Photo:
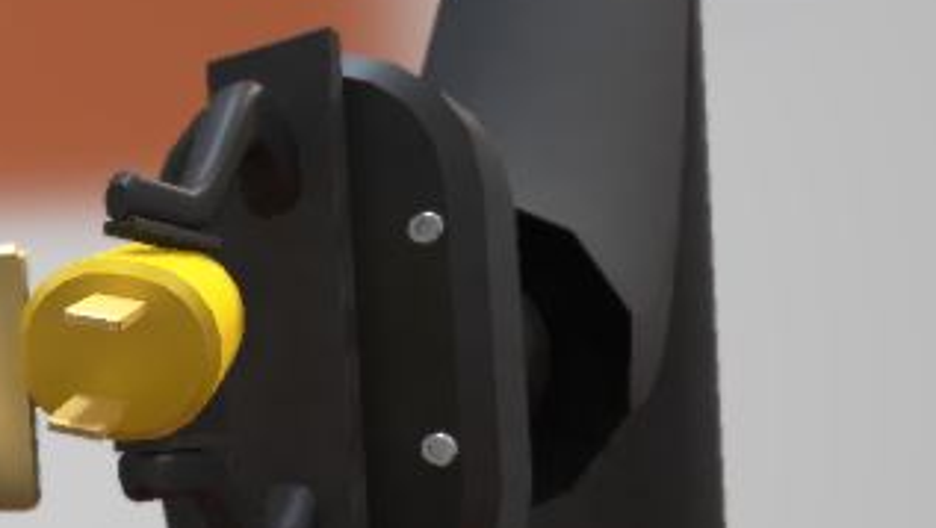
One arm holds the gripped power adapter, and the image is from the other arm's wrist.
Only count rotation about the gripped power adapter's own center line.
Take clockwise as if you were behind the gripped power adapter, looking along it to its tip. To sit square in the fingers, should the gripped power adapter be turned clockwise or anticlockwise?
clockwise
